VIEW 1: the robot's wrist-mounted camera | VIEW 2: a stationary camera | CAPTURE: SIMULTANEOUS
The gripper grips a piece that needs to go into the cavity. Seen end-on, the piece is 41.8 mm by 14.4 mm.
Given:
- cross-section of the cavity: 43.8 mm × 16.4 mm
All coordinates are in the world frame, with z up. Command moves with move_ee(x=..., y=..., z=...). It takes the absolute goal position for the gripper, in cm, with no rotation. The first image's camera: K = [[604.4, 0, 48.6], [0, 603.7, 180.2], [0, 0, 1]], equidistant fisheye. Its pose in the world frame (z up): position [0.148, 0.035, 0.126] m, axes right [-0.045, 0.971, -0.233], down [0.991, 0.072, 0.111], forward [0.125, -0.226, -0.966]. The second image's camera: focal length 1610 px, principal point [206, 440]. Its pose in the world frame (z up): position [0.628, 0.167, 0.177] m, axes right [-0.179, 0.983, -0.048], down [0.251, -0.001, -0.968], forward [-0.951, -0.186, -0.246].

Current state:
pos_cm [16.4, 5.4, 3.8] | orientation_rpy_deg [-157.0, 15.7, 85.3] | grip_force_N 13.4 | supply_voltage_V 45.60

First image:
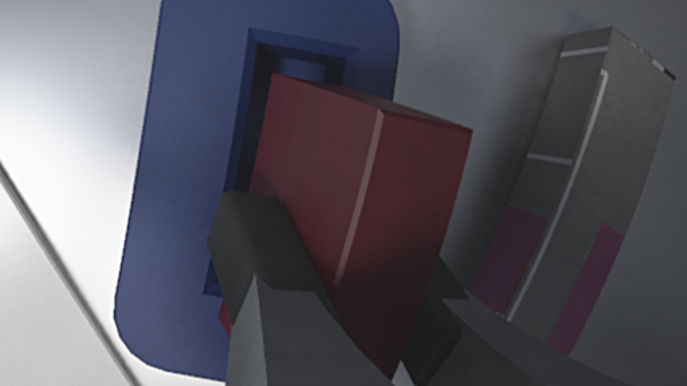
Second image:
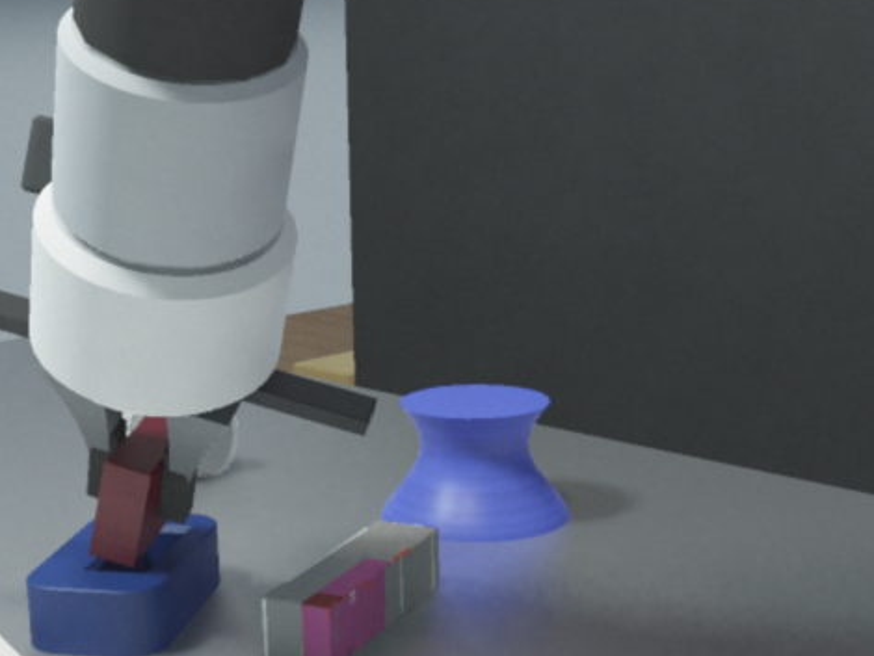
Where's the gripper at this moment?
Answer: [16.4, 5.4, 3.8]
